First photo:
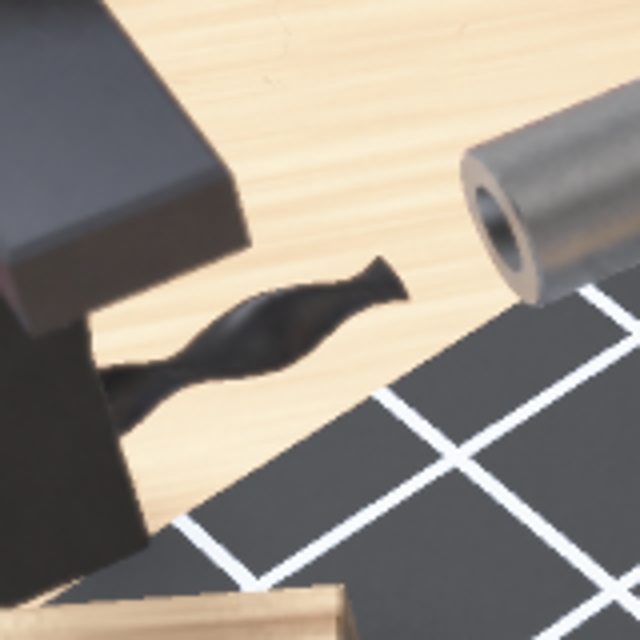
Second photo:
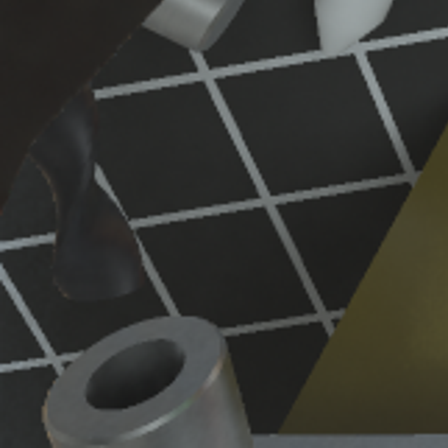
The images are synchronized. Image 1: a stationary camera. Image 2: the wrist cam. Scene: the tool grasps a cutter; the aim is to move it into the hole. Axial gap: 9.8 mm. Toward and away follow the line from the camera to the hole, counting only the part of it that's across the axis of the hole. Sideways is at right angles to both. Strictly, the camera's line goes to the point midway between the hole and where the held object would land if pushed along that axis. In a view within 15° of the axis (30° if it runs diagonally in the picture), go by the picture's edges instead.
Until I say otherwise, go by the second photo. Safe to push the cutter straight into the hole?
Yes. It's lined up and straight, so push it straight in.
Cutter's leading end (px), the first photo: (393, 278)
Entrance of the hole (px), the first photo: (498, 230)
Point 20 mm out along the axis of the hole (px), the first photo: (276, 325)
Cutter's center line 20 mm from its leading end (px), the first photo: (165, 377)
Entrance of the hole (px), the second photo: (136, 373)
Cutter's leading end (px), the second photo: (104, 288)
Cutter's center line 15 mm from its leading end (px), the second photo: (59, 143)
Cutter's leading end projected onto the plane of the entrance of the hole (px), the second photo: (132, 373)
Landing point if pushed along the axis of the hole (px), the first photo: (500, 232)
